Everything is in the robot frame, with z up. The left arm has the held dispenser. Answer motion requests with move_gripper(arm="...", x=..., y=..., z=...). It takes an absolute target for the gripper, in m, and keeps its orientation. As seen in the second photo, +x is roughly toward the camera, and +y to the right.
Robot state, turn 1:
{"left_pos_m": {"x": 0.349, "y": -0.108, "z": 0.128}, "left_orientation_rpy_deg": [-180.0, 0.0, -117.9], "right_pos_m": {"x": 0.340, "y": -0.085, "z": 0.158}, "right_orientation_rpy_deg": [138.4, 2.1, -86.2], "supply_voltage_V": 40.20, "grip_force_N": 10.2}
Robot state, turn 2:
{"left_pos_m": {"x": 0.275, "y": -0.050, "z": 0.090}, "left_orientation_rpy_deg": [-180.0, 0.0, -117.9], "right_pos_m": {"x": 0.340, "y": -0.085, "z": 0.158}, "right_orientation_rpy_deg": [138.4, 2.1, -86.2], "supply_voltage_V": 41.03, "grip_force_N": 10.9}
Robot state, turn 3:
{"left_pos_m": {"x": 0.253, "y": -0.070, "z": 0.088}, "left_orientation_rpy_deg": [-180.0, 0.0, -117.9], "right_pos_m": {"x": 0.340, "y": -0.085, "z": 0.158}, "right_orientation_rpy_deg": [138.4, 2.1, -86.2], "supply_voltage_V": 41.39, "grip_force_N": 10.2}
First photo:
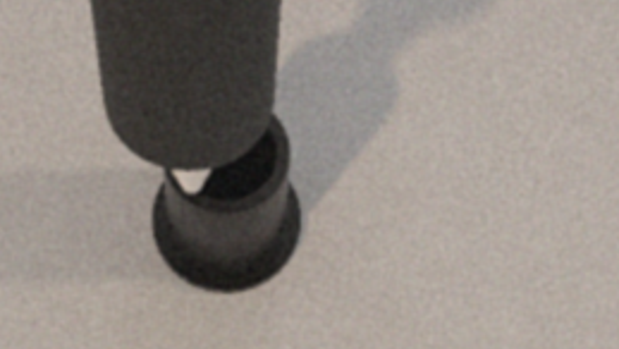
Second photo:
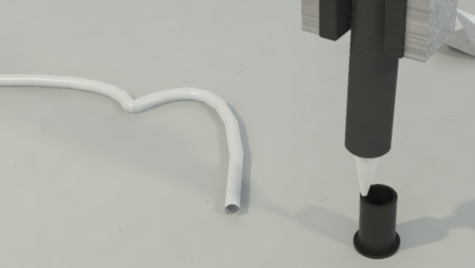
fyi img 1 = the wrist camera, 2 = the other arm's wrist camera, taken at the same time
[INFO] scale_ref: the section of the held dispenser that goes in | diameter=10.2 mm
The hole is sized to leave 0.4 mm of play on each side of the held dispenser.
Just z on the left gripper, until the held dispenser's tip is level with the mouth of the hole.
move_gripper(arm="left", x=0.253, y=-0.070, z=0.086)
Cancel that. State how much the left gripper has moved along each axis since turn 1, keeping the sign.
{"x": -0.096, "y": 0.038, "z": -0.040}
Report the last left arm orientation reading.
[-180.0, 0.0, -117.9]
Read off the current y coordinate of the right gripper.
-0.085
